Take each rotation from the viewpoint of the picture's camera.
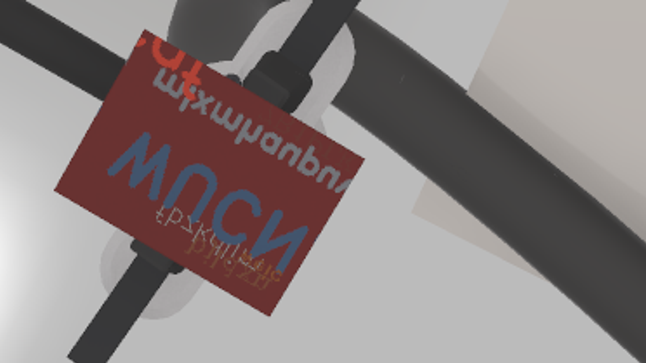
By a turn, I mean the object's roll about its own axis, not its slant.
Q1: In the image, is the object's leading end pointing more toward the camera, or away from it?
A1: toward
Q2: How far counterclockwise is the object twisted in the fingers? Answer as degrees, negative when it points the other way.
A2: 5
